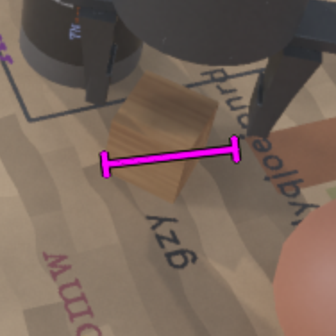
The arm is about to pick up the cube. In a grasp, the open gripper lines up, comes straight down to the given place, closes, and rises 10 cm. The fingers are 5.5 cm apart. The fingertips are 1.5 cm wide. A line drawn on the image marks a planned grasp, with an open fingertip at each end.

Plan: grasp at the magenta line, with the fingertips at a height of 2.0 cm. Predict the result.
It slips out as the fingers close.
